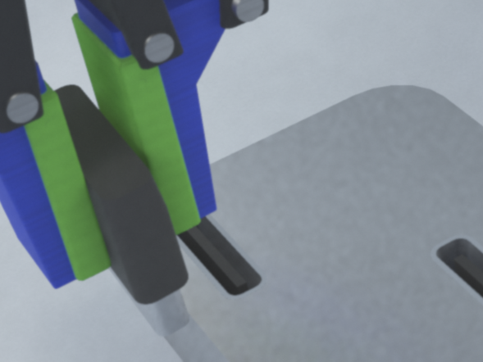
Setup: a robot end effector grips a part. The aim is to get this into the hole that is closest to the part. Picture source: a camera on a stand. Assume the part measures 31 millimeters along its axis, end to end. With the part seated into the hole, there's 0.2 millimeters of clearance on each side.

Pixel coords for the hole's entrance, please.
(209, 246)

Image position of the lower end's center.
(138, 279)

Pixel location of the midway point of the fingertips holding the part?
(117, 223)

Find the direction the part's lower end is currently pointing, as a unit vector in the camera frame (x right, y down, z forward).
[0.13, 0.77, 0.63]

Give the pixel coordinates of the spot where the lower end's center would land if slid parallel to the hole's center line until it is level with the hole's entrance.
(140, 286)

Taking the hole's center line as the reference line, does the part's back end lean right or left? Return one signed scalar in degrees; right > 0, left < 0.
-1

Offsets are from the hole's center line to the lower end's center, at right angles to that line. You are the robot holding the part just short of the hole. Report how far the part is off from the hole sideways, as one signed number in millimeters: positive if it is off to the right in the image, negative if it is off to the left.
-13 mm

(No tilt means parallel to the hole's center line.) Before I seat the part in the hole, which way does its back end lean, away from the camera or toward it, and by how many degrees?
Toward the camera, by 6 degrees.

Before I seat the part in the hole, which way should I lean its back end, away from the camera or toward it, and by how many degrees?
Away from the camera, by 6 degrees.

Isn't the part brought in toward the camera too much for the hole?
Yes

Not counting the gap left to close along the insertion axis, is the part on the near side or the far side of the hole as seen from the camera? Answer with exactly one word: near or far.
near
